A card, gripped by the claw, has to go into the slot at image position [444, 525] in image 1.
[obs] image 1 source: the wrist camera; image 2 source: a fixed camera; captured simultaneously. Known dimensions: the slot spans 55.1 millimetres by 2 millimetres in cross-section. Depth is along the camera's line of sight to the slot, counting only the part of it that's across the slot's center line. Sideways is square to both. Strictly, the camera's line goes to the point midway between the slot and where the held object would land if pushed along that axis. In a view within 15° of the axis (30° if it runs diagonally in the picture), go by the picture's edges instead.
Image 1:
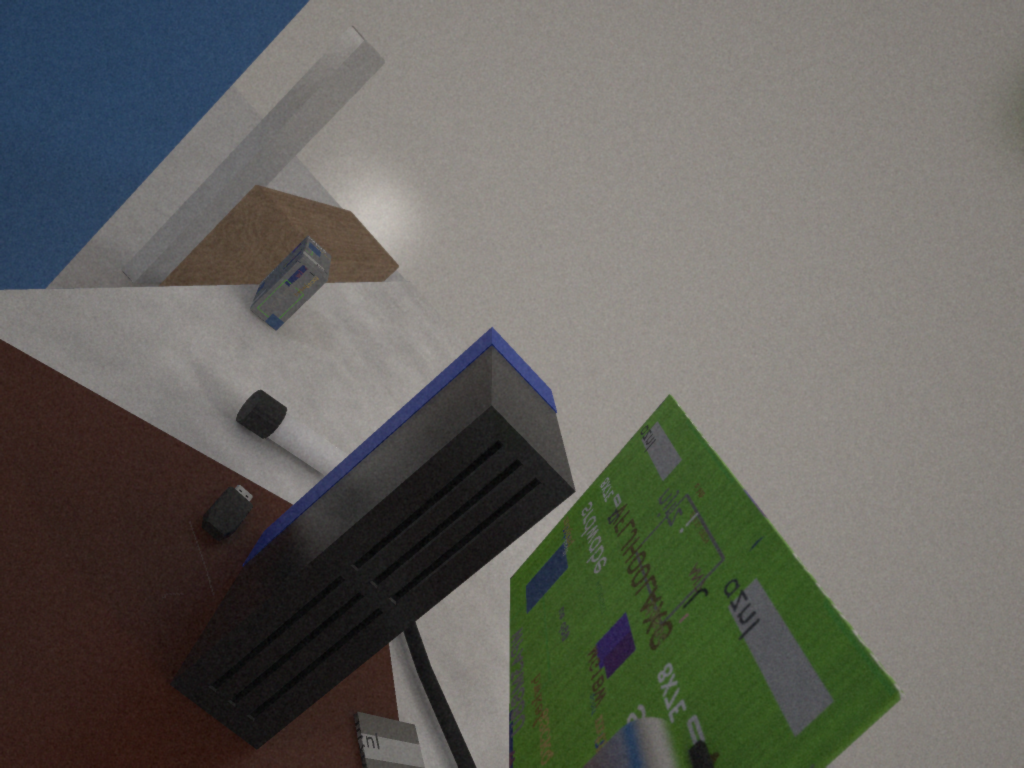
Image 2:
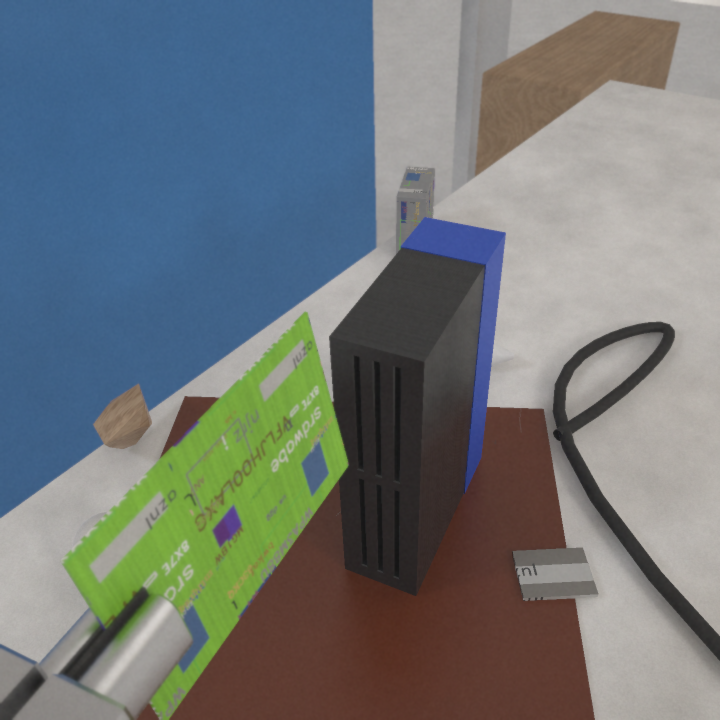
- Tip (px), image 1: [587, 490]
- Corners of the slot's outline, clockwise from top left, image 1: [372, 581], [515, 461], [520, 466], [377, 585]
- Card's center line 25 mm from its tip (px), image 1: [603, 550]
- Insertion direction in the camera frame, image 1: [-0.03, -0.30, 0.95]
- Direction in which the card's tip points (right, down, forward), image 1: [0.00, -0.28, 0.96]
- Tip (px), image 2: [328, 393]
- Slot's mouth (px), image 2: [377, 423]
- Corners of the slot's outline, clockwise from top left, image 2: [373, 362], [379, 364], [380, 476], [375, 474]
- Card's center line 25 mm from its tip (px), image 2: [280, 451]
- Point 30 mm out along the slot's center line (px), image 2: [339, 482]
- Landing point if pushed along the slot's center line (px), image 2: [380, 323]
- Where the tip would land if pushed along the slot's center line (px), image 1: [569, 429]

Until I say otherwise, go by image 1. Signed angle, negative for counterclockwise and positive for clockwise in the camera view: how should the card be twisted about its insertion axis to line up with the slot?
11°

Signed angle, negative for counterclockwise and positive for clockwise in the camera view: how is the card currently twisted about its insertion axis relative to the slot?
-11°

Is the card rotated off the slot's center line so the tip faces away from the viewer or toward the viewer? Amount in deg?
2° away

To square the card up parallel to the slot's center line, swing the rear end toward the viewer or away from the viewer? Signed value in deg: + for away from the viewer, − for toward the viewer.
2

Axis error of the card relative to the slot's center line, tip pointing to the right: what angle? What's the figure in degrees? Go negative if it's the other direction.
1

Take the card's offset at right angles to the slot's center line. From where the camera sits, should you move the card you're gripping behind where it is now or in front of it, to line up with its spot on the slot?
Behind

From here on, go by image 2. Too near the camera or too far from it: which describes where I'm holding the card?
Too near the camera.

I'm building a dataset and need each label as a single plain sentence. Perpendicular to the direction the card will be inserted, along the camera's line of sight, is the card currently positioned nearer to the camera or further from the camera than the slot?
It is positioned nearer to the camera.

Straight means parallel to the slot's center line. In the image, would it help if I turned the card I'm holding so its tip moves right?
No

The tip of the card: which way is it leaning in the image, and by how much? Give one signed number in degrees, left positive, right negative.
-2°
